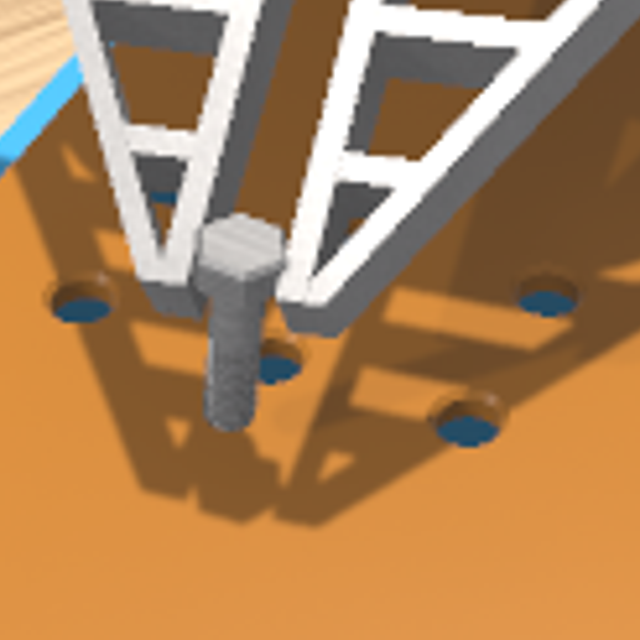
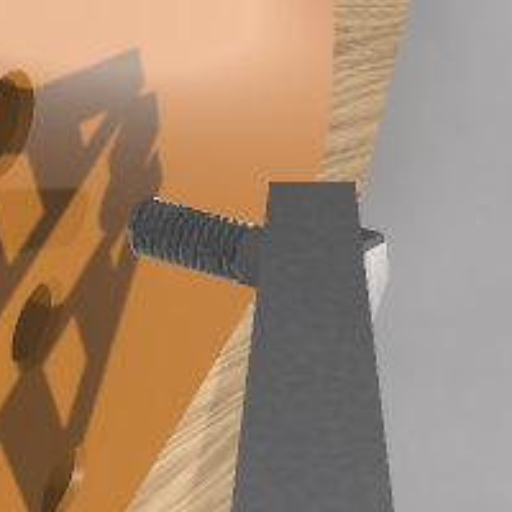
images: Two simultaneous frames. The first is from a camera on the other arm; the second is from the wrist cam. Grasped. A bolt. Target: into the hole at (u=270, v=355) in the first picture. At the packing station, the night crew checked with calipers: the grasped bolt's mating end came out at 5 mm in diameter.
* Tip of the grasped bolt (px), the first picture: (229, 413)
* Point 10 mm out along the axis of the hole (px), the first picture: (265, 276)
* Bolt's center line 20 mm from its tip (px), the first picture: (242, 247)
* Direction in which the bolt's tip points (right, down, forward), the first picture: [-0.12, 0.62, 0.78]
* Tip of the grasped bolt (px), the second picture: (142, 224)
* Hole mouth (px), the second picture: (38, 325)
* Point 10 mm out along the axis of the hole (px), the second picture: (152, 364)
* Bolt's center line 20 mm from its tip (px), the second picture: (363, 286)
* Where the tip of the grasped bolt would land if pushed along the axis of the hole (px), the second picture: (107, 213)
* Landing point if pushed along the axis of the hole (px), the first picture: (231, 438)
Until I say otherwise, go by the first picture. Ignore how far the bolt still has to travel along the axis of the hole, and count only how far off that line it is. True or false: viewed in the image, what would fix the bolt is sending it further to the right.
True
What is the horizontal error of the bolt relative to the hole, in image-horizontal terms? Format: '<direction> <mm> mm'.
left 4 mm
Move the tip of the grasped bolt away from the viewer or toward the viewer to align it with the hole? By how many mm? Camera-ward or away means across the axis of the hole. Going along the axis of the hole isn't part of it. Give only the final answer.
Away, 11 mm
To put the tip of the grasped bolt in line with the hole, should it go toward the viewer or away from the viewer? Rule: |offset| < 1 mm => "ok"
Away
